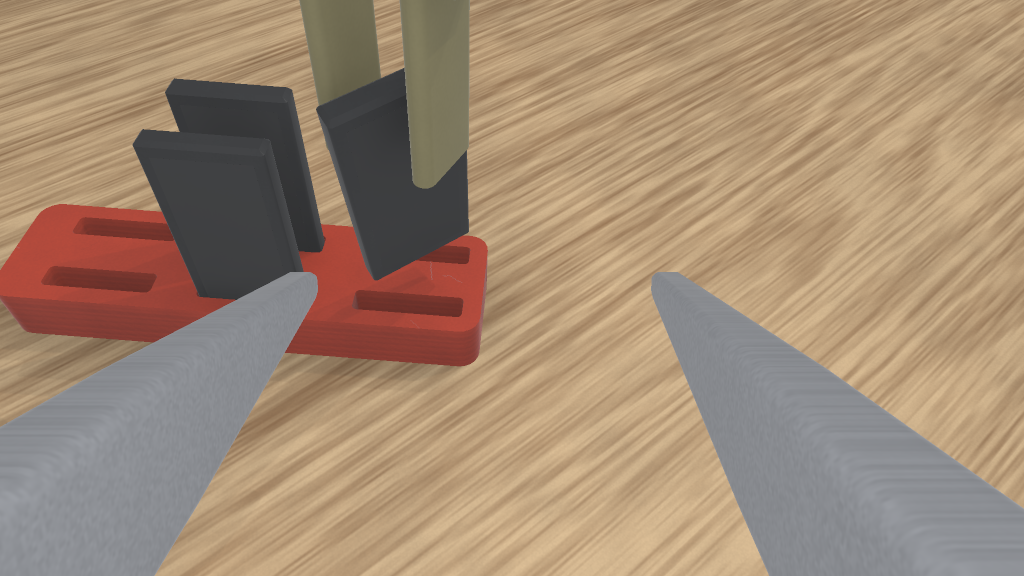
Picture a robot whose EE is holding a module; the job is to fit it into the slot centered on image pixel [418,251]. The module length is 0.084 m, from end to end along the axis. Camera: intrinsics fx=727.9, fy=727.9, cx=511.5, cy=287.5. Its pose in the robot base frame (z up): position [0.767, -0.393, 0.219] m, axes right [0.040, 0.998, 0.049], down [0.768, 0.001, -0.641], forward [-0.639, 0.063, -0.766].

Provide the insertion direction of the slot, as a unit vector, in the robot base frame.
[0.00, 0.00, -1.00]
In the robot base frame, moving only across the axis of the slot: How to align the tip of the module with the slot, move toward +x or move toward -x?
-x
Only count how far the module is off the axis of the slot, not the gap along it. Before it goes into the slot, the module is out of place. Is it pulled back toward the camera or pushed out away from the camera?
Pulled back
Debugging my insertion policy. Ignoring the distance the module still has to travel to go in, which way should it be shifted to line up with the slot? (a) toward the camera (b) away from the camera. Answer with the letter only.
b
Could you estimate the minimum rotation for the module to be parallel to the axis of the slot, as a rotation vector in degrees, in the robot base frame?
[-1, -15, 0]
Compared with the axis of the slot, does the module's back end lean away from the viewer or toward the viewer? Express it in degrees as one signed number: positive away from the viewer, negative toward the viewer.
-15
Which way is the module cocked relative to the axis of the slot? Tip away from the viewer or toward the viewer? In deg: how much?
15° away
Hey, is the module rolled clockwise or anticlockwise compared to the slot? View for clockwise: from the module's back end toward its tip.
anticlockwise
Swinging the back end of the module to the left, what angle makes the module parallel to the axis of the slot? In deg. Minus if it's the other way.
-2
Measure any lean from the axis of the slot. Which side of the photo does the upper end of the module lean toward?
The left.
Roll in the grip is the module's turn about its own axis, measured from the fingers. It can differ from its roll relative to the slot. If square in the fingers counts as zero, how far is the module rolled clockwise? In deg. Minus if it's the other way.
+30
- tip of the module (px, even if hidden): [418, 249]
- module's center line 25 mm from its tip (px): [412, 212]
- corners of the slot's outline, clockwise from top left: [369, 239], [470, 247], [468, 264], [364, 256]
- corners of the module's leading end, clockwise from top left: [370, 267], [458, 221], [465, 232], [376, 279]
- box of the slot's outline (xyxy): [364, 239, 470, 264]
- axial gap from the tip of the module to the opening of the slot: 15 mm
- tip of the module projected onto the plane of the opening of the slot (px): [420, 279]
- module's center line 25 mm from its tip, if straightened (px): [414, 195]
